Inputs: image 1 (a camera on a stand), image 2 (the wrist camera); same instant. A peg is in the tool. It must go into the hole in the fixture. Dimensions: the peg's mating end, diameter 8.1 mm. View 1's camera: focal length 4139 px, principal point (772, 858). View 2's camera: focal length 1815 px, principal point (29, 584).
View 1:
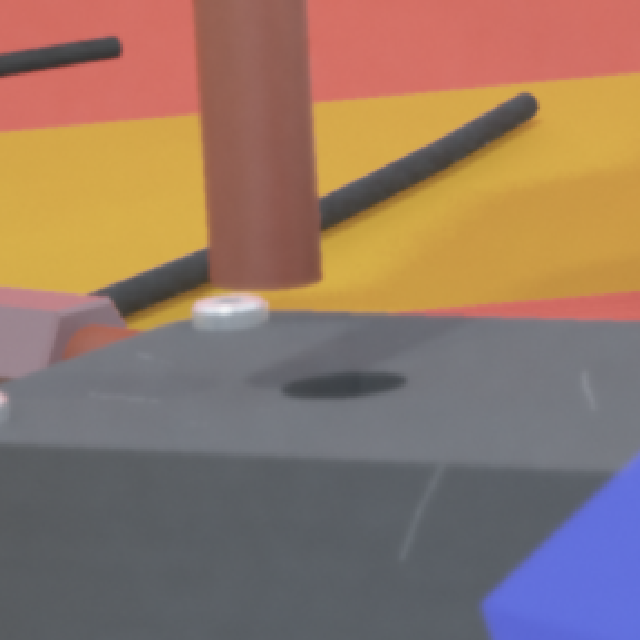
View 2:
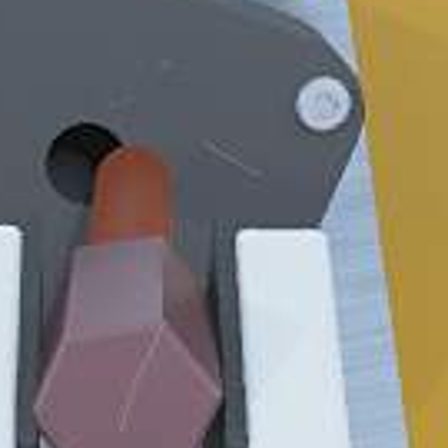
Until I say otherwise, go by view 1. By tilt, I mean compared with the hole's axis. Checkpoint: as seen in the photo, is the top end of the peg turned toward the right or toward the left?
right
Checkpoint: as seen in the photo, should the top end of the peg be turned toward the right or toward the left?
left
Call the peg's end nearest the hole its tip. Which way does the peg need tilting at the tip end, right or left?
Right
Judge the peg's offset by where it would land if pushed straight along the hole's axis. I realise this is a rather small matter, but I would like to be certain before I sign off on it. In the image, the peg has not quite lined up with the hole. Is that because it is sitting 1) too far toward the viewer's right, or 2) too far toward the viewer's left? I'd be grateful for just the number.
2
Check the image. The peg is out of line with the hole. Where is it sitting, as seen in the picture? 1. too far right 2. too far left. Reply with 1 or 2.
2
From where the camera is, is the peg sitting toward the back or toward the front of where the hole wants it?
back
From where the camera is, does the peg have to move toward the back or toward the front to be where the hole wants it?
front
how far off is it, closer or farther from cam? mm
farther, 1 mm
